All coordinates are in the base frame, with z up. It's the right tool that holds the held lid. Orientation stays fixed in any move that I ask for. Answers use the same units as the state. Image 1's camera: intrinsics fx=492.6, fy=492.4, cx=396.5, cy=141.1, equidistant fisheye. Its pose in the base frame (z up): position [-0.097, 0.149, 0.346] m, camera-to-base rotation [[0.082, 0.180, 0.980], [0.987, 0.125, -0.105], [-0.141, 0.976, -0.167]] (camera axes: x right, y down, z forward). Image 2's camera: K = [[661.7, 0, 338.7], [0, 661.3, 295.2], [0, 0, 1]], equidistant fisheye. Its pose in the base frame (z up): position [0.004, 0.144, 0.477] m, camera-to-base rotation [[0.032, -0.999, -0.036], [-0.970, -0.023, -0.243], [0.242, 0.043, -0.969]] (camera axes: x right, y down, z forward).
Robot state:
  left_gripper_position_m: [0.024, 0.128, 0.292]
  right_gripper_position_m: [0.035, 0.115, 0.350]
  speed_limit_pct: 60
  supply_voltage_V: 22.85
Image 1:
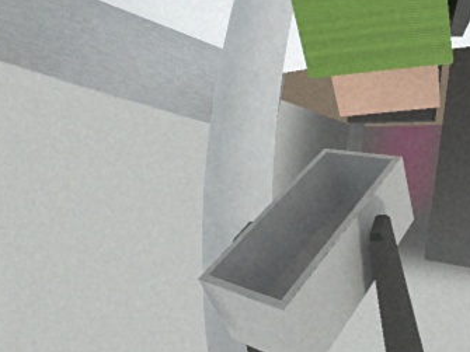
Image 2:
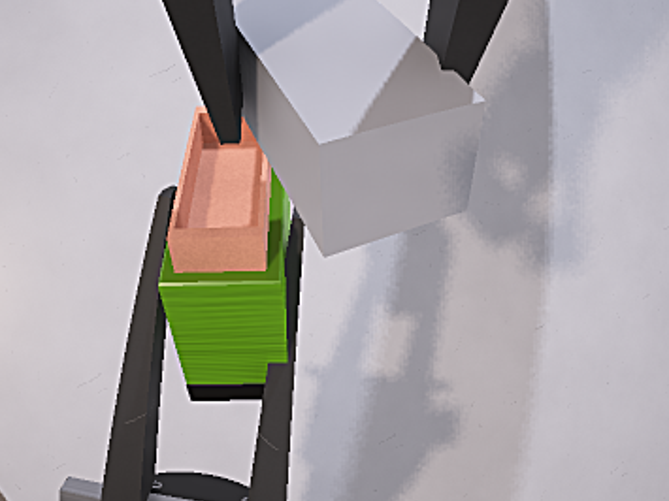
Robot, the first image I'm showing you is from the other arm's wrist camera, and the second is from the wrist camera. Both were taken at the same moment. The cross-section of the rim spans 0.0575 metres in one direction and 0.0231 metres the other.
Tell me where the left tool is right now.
[0.024, 0.128, 0.292]
